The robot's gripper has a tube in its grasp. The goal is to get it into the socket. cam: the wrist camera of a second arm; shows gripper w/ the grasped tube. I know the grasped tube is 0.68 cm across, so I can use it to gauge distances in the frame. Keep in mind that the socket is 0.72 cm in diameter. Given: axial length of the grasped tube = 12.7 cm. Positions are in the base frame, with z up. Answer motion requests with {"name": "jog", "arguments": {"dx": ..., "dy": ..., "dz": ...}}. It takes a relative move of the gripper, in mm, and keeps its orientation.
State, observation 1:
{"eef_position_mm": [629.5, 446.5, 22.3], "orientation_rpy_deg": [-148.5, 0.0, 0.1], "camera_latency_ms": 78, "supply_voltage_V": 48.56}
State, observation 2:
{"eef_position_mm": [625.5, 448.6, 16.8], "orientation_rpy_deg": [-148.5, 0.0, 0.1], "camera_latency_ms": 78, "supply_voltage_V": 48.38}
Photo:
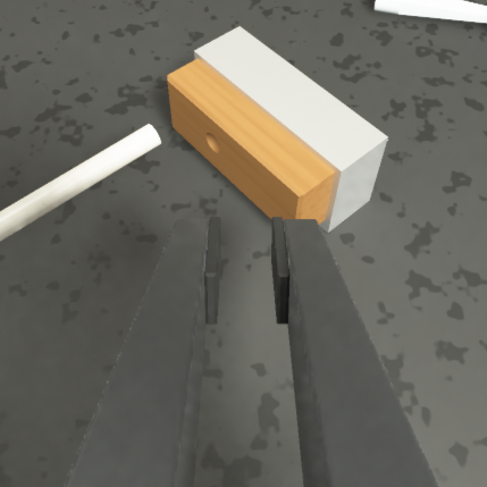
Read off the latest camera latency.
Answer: 78 ms

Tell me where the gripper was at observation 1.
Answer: [629.5, 446.5, 22.3]
